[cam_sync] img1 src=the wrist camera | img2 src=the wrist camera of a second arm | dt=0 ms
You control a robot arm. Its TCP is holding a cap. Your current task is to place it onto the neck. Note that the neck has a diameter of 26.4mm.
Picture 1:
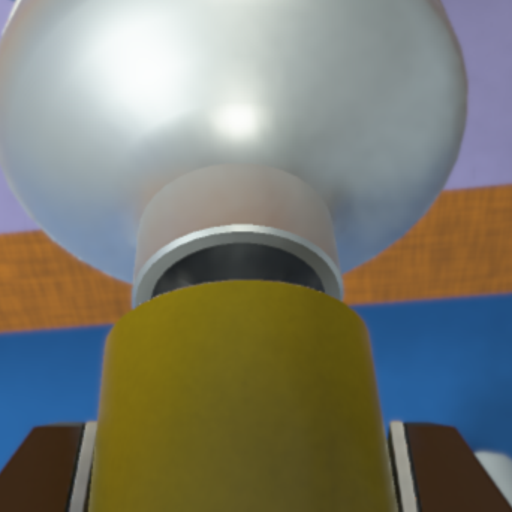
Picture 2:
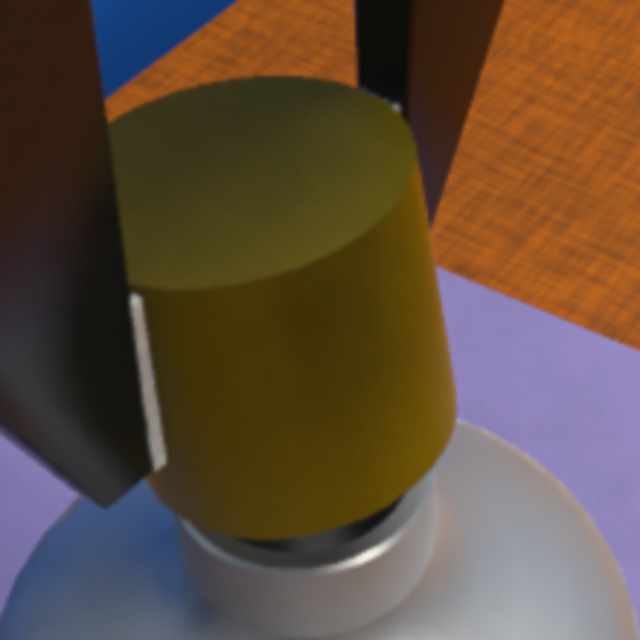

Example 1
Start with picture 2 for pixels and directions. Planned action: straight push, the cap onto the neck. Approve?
No. Tilt the cap's back end 7 deg to the right and 7 deg nearer to the camera, pivoting on its leading end. Then push it straight on.
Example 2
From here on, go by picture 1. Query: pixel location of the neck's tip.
[238, 304]
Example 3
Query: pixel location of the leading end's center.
[238, 348]
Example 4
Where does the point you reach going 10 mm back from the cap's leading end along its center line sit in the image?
[240, 436]
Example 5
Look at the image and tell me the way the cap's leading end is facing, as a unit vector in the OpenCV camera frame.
[-0.05, -0.69, 0.73]
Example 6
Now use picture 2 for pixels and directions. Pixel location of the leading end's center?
[300, 421]
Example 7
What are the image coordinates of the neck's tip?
[304, 464]
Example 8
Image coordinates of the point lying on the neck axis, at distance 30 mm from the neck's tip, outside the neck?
[281, 242]
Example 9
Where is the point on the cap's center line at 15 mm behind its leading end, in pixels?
[267, 302]
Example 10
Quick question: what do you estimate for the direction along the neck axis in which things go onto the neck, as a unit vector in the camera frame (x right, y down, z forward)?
[-0.08, 0.66, 0.75]
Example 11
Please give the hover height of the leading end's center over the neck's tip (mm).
6.4
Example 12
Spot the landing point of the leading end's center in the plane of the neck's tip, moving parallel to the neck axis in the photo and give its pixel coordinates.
[304, 462]
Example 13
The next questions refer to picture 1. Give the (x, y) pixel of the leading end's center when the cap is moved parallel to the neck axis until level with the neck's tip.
[236, 304]
